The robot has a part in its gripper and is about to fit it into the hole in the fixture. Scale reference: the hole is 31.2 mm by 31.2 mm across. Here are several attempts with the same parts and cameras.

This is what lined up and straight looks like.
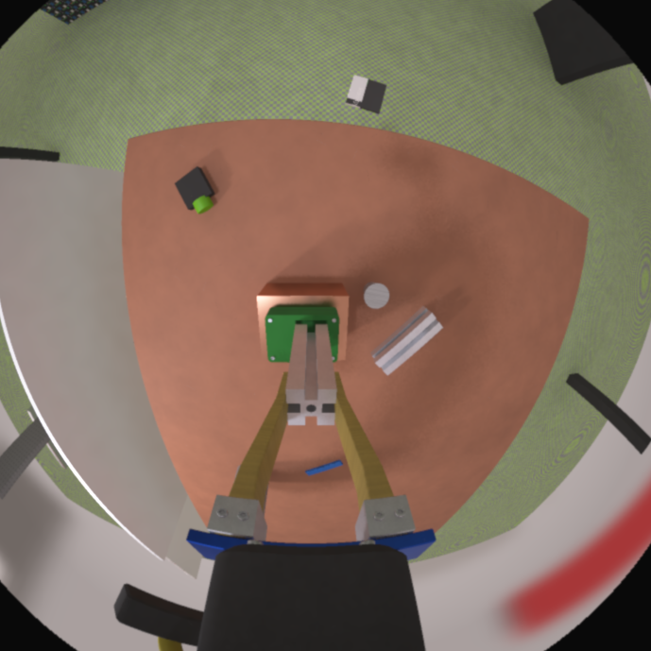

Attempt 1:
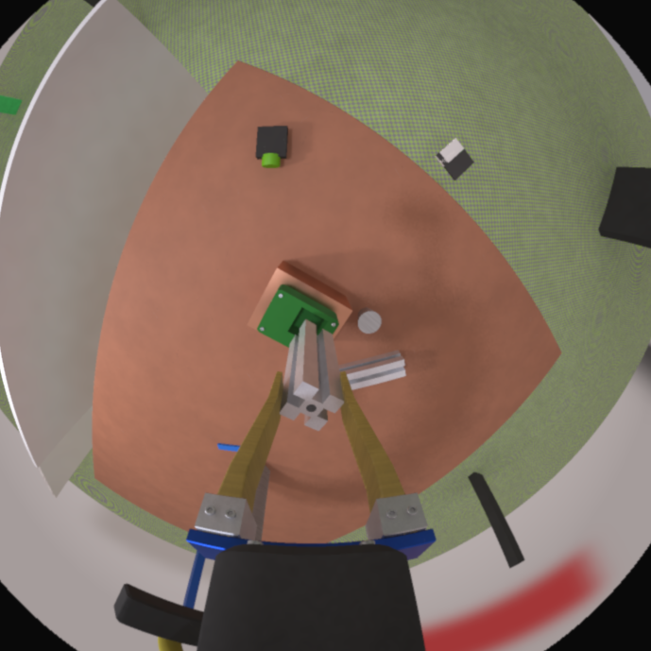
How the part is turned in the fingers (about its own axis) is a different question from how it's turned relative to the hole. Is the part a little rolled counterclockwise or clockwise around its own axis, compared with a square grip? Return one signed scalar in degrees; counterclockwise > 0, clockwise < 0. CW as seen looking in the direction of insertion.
-31.5
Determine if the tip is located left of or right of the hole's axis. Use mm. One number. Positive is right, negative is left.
+3.6
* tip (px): (311, 339)

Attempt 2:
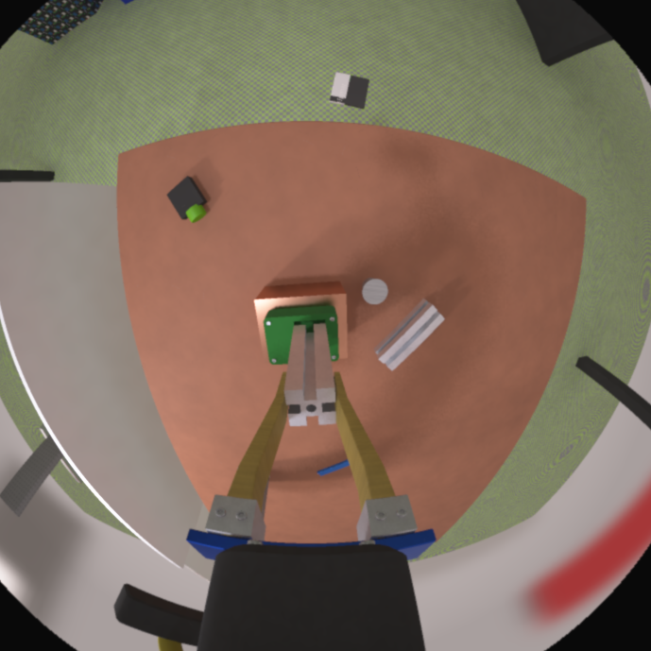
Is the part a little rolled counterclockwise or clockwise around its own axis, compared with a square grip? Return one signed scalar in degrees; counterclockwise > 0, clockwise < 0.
+4.1
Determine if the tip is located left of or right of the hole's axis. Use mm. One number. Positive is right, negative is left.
+0.1
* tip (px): (310, 338)
